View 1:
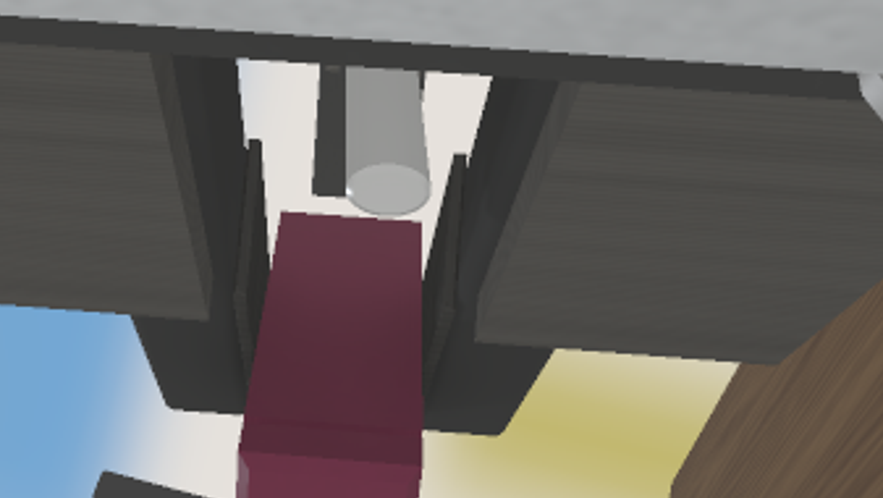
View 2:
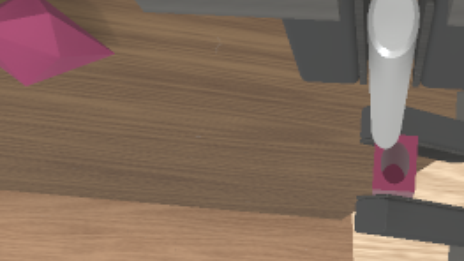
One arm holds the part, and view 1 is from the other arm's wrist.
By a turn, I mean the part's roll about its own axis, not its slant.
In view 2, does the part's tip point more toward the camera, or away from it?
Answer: Away
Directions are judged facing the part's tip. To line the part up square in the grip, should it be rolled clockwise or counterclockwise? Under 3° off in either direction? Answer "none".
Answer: none
